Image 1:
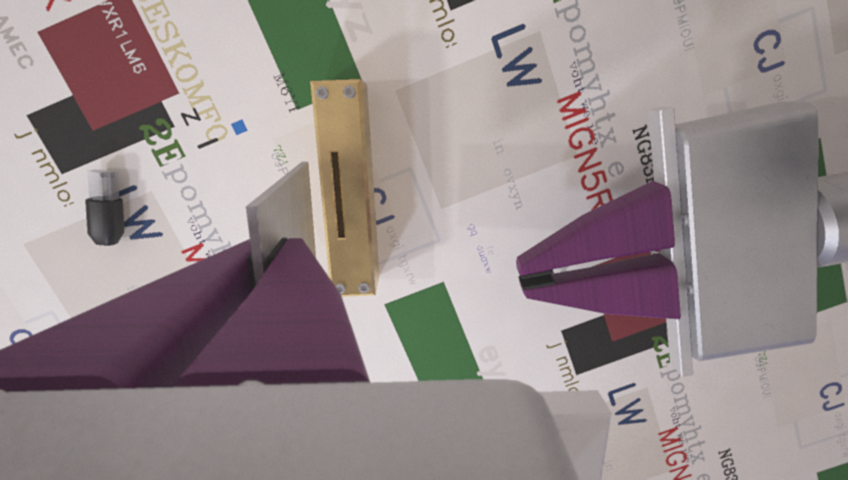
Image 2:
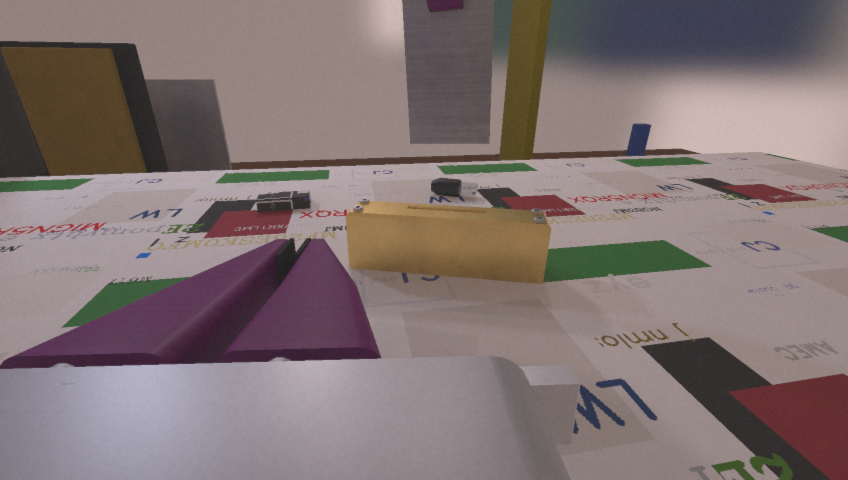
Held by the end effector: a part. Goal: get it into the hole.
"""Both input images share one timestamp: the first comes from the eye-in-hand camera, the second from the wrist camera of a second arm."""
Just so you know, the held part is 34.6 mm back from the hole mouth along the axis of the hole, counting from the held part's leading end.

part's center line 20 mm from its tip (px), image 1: (301, 224)
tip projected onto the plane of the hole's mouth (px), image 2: (447, 205)
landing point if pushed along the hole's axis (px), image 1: (324, 198)
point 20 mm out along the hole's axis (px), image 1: (331, 203)
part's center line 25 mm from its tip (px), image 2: (448, 93)
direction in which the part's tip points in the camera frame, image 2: [0.04, 0.89, 0.45]
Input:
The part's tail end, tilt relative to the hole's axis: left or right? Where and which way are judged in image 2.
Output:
left
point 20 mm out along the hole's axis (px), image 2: (448, 173)
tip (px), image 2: (449, 143)
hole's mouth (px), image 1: (337, 196)
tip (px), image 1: (309, 211)
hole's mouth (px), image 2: (447, 209)
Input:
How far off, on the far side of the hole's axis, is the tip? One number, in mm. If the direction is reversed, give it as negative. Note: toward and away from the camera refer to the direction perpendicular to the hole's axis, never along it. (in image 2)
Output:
7
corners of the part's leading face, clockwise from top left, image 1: (301, 161), (308, 161), (316, 259), (310, 259)
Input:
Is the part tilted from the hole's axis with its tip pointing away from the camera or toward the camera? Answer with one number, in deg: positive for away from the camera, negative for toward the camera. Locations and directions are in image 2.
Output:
3
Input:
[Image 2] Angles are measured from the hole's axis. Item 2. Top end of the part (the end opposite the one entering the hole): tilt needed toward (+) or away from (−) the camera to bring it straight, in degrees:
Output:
-3°
